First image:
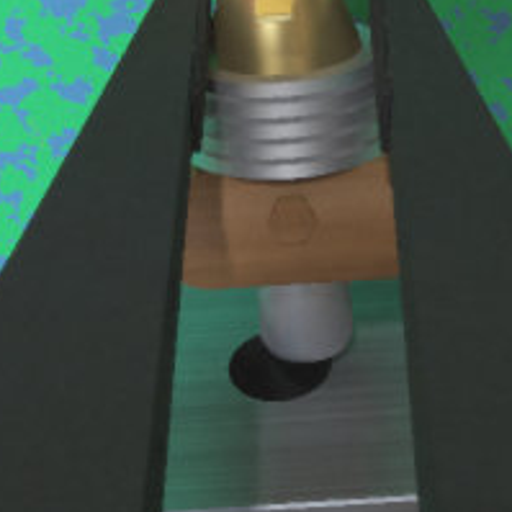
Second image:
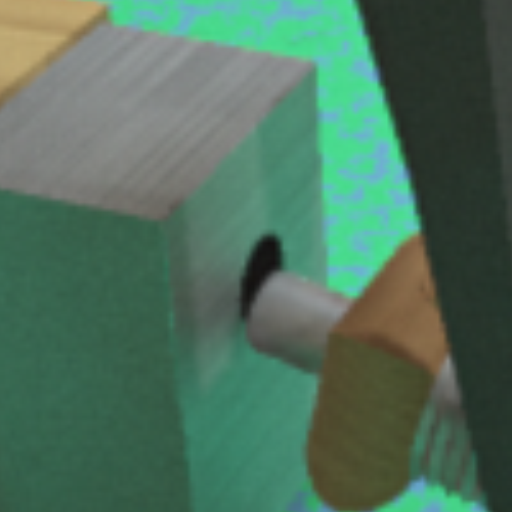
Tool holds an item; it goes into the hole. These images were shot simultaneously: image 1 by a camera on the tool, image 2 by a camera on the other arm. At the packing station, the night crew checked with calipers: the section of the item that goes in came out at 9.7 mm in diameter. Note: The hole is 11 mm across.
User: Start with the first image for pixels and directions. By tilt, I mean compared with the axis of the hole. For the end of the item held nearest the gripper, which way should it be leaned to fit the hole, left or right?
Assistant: left
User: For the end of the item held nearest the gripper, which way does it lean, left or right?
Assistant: right
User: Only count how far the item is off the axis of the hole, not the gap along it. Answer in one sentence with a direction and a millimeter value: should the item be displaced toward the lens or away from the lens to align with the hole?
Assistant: It should be displaced 1.0 mm toward the lens.
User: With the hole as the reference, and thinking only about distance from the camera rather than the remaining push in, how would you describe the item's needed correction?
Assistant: Closer to the camera
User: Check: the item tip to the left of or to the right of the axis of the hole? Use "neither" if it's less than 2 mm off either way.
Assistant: Right
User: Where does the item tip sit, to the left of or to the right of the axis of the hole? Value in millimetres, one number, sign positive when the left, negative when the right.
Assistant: -3.2
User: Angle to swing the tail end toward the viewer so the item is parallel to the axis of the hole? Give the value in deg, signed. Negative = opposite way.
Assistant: 13
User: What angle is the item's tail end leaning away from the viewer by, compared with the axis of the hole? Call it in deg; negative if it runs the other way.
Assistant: 13
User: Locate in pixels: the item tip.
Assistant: (307, 341)
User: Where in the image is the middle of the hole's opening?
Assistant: (280, 364)
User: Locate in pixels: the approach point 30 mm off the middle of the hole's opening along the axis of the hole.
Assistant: (250, 127)
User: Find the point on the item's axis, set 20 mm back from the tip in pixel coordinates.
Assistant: (293, 166)
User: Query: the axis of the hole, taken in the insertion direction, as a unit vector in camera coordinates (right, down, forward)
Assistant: [0.09, 0.88, 0.47]
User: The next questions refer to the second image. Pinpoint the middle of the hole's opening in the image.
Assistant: (261, 280)
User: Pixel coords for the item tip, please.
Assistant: (263, 307)
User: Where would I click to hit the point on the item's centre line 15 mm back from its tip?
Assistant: (385, 358)
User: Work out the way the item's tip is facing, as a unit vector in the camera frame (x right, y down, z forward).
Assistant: [-0.92, -0.37, 0.10]
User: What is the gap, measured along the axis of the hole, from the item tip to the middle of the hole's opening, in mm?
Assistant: 1.7 mm
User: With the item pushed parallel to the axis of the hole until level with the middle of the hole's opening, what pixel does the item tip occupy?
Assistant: (250, 304)
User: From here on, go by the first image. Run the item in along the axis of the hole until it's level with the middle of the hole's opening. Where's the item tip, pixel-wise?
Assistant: (309, 353)
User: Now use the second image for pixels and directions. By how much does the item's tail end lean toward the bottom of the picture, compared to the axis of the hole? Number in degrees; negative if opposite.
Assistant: 11
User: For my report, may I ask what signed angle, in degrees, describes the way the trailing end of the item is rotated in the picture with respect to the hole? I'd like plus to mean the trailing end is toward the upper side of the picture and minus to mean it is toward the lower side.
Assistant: -11°
